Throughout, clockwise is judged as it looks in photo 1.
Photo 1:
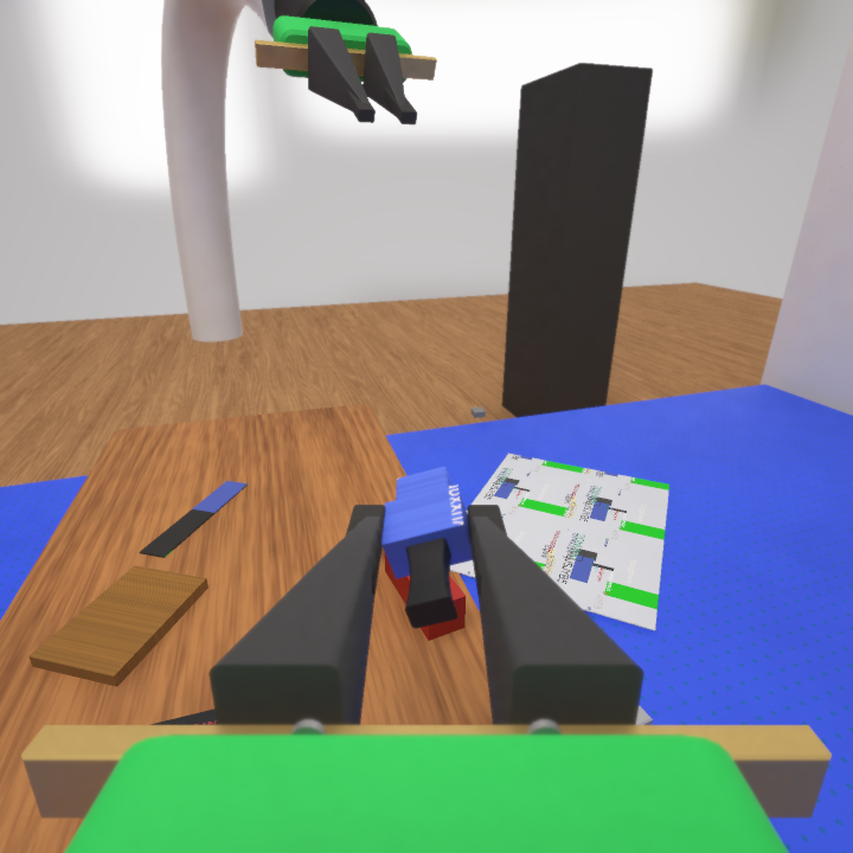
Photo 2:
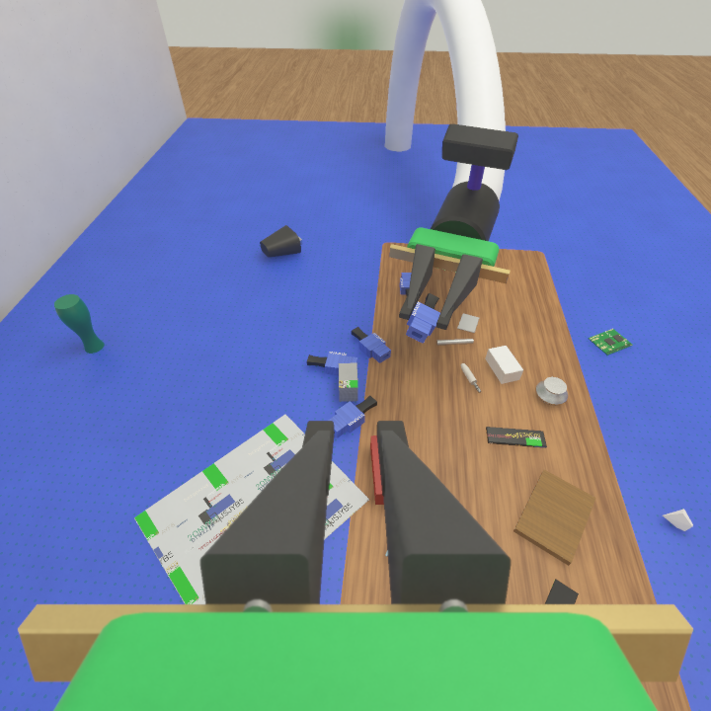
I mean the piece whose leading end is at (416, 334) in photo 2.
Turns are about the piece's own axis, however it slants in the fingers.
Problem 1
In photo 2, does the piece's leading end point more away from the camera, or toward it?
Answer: toward

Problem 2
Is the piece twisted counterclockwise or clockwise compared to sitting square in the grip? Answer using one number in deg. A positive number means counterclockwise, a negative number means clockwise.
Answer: 16

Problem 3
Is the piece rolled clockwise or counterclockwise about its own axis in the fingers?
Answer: counterclockwise
